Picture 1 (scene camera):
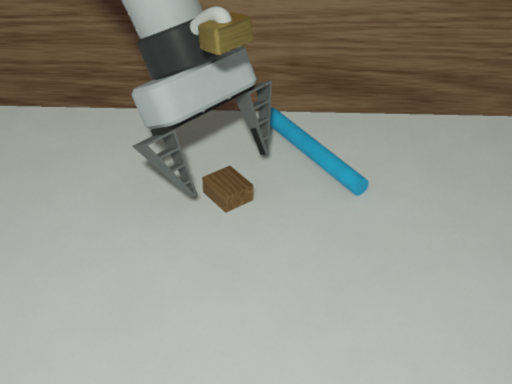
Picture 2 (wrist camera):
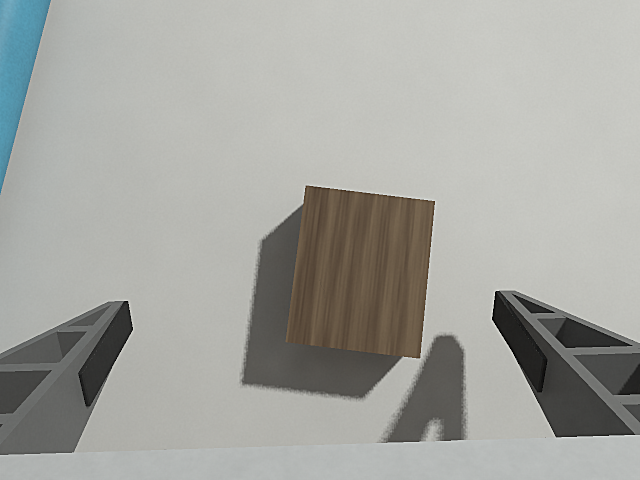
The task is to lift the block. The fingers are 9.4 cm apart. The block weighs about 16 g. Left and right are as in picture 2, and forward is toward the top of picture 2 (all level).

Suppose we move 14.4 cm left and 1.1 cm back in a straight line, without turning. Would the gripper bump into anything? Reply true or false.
true
